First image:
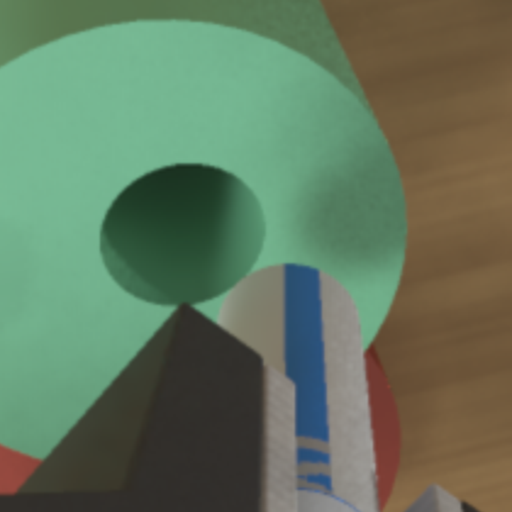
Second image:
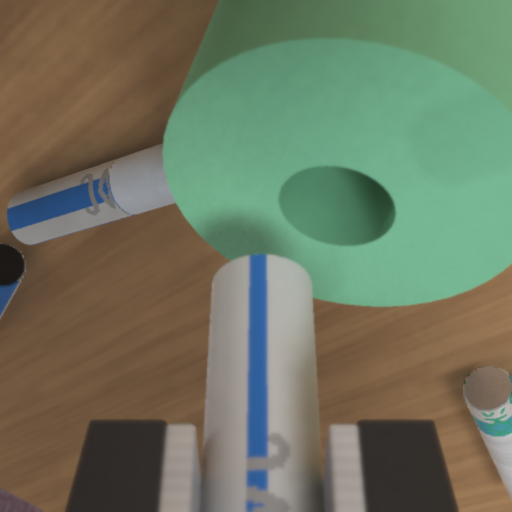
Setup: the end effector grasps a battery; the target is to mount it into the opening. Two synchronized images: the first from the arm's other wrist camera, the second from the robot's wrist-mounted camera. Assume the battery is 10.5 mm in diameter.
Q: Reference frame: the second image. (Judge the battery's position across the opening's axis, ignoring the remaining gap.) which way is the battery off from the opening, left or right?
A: left
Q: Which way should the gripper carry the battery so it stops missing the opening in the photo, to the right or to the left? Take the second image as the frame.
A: It should carry it to the right.
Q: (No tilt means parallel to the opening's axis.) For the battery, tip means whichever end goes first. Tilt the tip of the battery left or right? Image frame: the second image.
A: Right
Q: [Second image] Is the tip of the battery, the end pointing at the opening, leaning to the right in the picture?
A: No
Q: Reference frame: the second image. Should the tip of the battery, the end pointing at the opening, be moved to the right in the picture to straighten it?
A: Yes
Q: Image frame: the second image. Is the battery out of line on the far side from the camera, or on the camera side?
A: On the far side from the camera, 3 mm.
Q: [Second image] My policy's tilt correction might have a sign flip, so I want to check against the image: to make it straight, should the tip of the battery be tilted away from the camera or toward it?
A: The tip should be tilted toward the camera.
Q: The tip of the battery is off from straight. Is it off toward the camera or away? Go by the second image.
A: away
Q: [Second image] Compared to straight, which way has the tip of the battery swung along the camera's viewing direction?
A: Away from the camera
